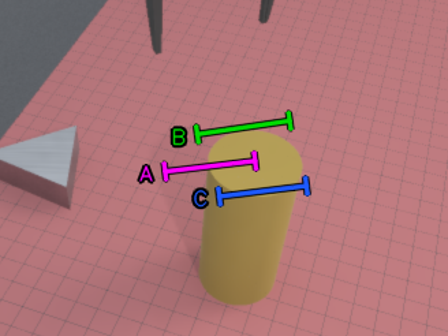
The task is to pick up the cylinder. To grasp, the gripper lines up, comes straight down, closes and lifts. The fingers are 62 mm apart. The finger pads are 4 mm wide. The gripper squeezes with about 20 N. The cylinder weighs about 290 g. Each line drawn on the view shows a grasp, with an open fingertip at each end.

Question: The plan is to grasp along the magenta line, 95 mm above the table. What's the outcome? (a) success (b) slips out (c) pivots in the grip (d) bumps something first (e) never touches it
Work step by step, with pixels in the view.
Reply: Open fingertips: (165, 171) and (255, 160)
Way in: a finger hits the cylinder at (260, 132).
Answer: d
